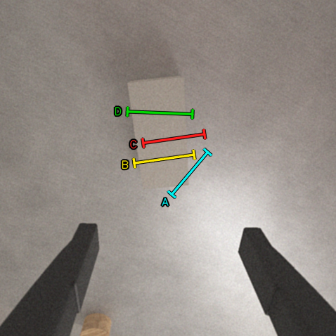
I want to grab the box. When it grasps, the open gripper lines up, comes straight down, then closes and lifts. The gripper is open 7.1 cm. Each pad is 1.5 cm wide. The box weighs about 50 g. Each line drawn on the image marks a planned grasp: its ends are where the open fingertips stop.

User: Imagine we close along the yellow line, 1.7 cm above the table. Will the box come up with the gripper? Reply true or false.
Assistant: true
